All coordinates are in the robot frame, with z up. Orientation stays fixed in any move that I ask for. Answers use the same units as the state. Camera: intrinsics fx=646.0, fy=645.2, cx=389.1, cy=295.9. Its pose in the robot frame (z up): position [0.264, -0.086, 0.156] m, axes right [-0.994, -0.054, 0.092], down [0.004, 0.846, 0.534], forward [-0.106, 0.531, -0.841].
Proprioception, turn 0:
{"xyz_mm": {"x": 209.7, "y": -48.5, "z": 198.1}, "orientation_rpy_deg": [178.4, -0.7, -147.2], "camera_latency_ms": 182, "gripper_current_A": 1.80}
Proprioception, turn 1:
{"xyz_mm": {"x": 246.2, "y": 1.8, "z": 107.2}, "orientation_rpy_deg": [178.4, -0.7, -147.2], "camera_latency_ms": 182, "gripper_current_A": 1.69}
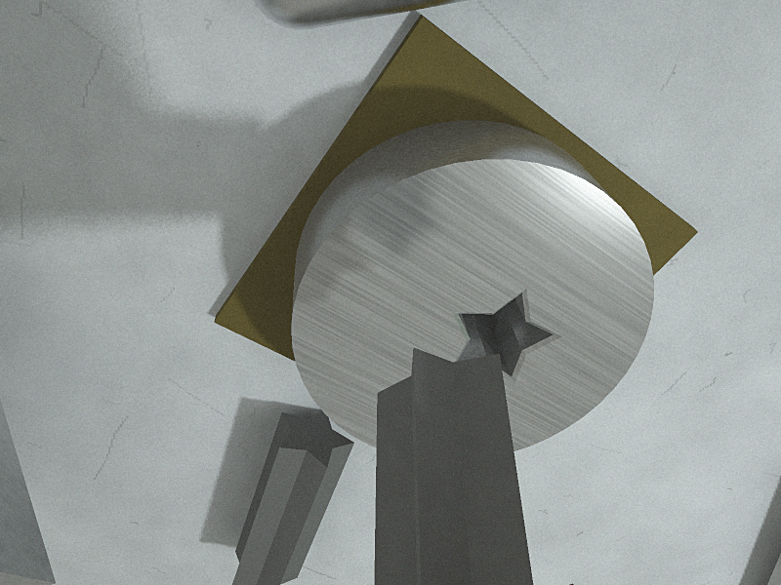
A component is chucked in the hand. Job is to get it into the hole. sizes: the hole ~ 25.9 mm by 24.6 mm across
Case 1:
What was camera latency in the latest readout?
182 ms

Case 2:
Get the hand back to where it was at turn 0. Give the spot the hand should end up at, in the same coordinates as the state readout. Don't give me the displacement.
{"x": 209.7, "y": -48.5, "z": 198.1}

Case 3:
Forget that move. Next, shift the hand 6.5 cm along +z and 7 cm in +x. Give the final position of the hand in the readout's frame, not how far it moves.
{"x": 316.2, "y": 1.8, "z": 172.2}

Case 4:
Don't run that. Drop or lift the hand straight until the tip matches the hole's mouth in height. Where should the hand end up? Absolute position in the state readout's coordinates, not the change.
{"x": 246.2, "y": 1.8, "z": 70.9}
